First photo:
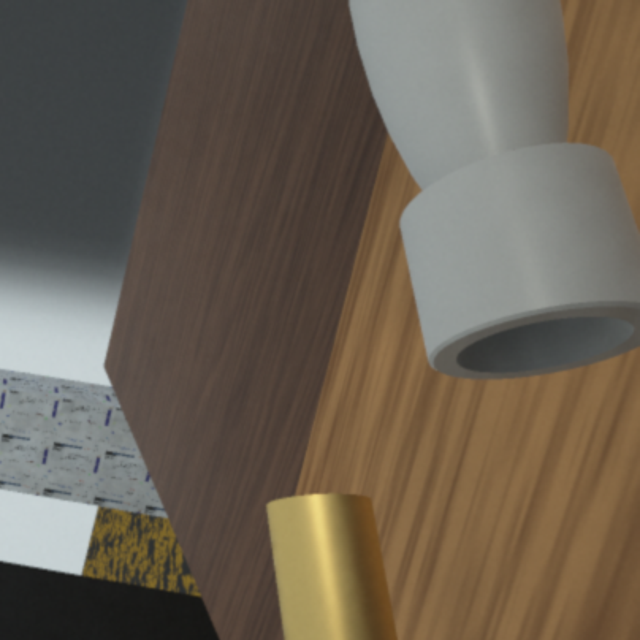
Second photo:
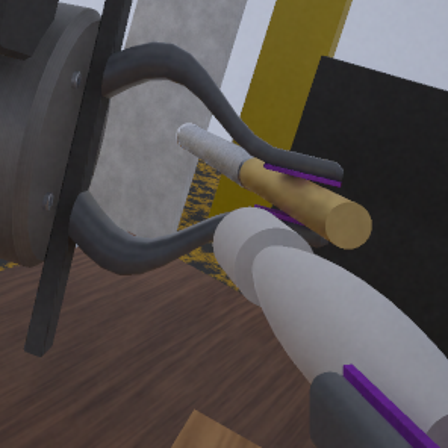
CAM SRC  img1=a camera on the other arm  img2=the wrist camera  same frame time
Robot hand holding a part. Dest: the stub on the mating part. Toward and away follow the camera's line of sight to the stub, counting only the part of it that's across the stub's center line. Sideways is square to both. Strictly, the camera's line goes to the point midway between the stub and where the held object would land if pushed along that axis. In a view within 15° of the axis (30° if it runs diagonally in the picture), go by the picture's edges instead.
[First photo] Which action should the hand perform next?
Move the part 20.2 mm left and 15.6 mm to the far side. Then guide it straight on.

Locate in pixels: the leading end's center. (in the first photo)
[539, 347]

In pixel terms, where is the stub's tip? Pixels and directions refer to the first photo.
[317, 503]

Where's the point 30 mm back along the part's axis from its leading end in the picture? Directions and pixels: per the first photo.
[465, 74]

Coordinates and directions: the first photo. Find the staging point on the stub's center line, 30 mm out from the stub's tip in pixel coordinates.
[280, 273]

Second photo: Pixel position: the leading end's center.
[248, 242]

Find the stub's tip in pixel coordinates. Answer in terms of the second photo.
[348, 225]

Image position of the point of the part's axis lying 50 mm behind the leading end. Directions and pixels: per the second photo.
[372, 364]

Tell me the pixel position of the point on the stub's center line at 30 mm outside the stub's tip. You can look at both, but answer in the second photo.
[429, 270]

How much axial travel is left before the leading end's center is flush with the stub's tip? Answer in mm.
8.9 mm

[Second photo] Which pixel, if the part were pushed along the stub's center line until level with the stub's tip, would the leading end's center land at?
[235, 231]

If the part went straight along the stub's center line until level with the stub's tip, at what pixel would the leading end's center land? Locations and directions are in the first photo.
[569, 448]
